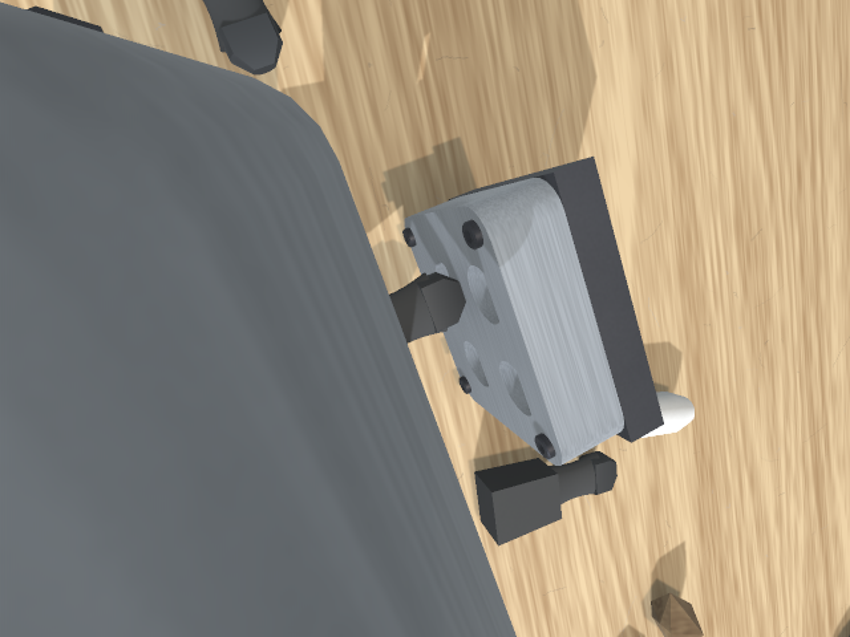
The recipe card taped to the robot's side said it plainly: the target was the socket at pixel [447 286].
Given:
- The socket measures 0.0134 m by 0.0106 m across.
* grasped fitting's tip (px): (460,291)
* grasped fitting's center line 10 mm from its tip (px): (422,308)
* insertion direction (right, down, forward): [0.89, -0.40, 0.21]
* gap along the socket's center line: 0.2 mm
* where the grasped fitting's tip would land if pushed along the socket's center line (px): (460,290)
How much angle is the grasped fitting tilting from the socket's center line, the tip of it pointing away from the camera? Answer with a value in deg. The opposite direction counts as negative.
0
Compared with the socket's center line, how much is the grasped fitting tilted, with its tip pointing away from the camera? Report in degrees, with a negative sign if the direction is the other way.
0
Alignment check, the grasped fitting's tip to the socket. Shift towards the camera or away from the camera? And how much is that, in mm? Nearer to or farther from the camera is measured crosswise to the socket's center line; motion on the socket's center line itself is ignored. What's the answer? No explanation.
8.5 mm away
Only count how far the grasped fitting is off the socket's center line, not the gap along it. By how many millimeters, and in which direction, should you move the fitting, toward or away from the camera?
8.5 mm away from the camera
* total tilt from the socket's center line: 0°
